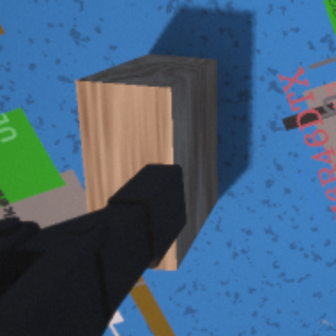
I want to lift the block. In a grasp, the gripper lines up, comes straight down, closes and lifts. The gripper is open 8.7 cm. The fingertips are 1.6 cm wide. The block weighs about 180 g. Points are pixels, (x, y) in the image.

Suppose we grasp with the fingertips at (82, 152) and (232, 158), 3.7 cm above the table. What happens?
It's held firmly, and lifts cleanly.
